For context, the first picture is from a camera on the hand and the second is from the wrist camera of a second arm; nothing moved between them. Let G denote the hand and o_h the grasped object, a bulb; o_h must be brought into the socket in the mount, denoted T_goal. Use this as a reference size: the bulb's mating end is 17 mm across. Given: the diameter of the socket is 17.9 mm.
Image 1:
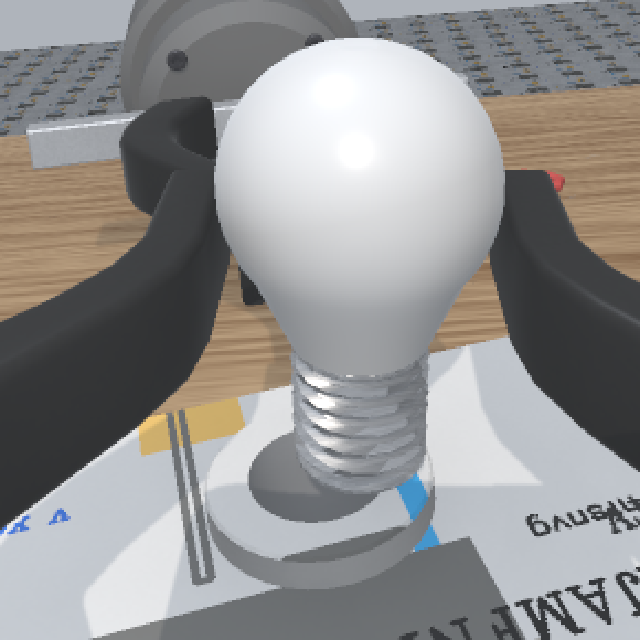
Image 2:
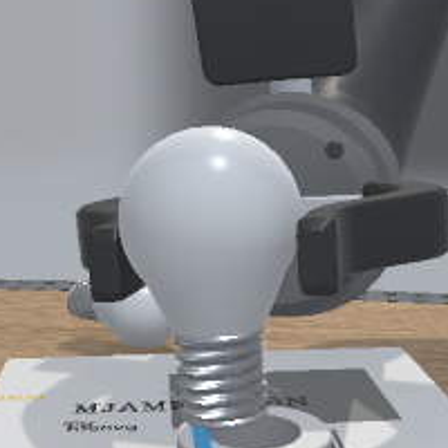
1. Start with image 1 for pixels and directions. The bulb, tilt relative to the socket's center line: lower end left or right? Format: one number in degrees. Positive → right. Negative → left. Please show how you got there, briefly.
Lower end at (360, 449)
50 mm back along its center line: (358, 72)
If it were straight, that would be at (325, 68)
The difference has a component of 31.1 px right
At about 9.02 px/mm, that's 31.1 / 9.02 = 3.4 mm
Its top leans asin(3.4 / 50) = 4° that way, so its lower end points left
So: -4
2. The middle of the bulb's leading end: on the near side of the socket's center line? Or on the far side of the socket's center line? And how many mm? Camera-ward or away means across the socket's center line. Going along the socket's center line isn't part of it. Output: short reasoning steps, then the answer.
Image 1: lower end at (360, 449), socket at (318, 470)
Image 2: lower end at (224, 415), socket at (254, 431)
Let g be the gap along the axis, d the offset away from image 1's camera, and s the offset to the right in image 1
s ≈ 5.6 mm
In image 1 it looks 1.9 mm out along the axis: 0.78 g + 0.62 d - 0.02 s = 1.9
In image 2 it looks 2.9 mm out along the axis: 0.92 g - 0.38 d + 0.03 s = 2.9
Solving: g = 2.8 mm, d = -0.3 mm
So: 0.3 mm to the near side
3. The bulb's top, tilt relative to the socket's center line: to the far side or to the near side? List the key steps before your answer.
Lower end at (360, 449)
50 mm back along its center line: (358, 72)
If it were straight, that would be at (325, 68)
The difference has a component of 5.4 px to the near side
At about 2.53 px/mm, that's 5.4 / 2.53 = 2.1 mm
Its top leans asin(2.1 / 50) = 2° that way, so its lower end points to the far side
So: near side
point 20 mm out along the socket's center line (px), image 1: (303, 331)
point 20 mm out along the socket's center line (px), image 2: (254, 328)
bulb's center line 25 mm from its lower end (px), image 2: (215, 283)
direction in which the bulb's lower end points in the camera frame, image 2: [0.07, 0.96, 0.27]
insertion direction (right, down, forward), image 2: [0.01, 0.95, 0.32]
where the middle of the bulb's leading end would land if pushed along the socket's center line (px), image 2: (224, 429)
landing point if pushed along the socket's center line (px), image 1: (361, 468)
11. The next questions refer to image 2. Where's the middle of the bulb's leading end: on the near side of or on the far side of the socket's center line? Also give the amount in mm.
0.9 mm to the far side
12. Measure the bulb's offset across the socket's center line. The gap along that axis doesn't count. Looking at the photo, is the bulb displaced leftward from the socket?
Yes
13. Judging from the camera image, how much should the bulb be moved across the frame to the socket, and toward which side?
5.5 mm toward the right
